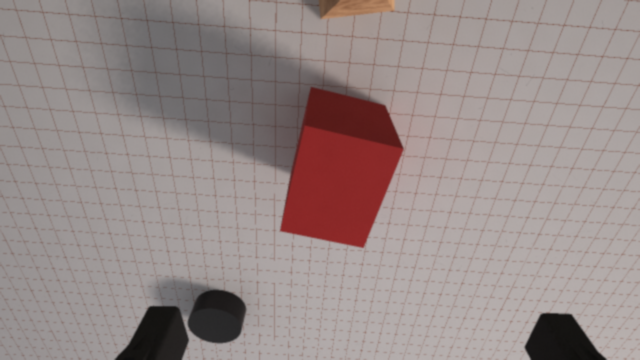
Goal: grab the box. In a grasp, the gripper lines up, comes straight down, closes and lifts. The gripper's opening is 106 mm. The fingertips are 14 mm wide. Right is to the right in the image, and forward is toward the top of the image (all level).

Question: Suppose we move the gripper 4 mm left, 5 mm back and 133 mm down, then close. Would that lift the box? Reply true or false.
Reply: true

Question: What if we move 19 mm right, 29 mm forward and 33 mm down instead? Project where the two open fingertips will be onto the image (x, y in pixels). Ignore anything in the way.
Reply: (255, 189) and (564, 193)

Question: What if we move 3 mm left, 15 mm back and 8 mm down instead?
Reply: (193, 332) and (499, 338)

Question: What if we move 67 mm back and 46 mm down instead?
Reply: (241, 331) and (446, 335)

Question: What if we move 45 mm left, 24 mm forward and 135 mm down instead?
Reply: (181, 104) and (355, 105)
